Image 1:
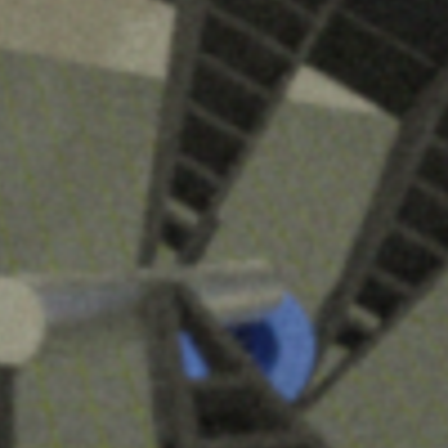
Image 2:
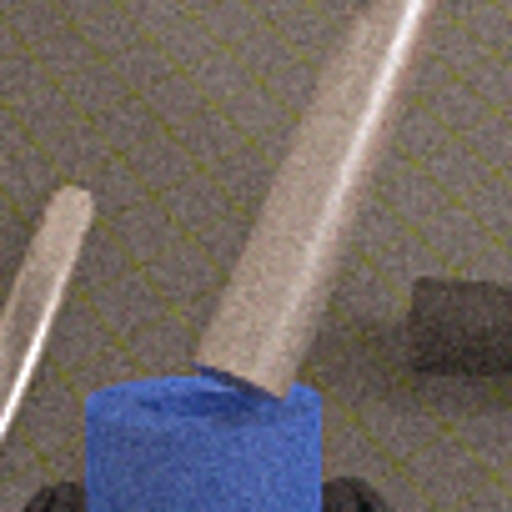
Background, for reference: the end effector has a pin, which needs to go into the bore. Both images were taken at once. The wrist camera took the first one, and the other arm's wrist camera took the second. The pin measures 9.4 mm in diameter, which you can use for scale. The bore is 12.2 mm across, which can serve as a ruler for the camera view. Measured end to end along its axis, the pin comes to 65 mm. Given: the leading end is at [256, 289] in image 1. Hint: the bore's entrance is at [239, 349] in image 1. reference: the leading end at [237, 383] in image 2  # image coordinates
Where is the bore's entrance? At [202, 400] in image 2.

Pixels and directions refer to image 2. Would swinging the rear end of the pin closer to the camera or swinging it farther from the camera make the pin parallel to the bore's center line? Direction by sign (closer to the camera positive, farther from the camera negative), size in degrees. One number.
21

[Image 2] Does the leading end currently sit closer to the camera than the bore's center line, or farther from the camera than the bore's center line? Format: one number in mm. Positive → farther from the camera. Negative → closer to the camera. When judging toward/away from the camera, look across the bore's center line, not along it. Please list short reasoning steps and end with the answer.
Leading end at [237, 383], bore at [202, 400]
Gap along the axis ≈ 3.8 mm
Pushed straight in, it lands at [237, 422]
Its miss has a component of 22.8 px closer to the camera
Scale that way ≈ 2.46 px/mm
Offset = 22.8 / 2.46 = 9.3 mm
=> -9.3

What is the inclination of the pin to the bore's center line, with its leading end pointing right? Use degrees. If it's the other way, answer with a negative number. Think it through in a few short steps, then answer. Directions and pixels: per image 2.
Leading end at [237, 383]
30 mm back along its center line: [356, 106]
If it were straight, that would be at [231, 60]
The difference has a component of 130.8 px right
At about 10.46 px/mm, that's 130.8 / 10.46 = 12.5 mm
Its rear end leans asin(12.5 / 30) = 25° that way, so its leading end points left
=> -25
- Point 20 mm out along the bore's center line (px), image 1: [259, 356]
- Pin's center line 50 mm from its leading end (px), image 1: [84, 312]
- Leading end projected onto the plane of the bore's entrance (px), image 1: [253, 289]
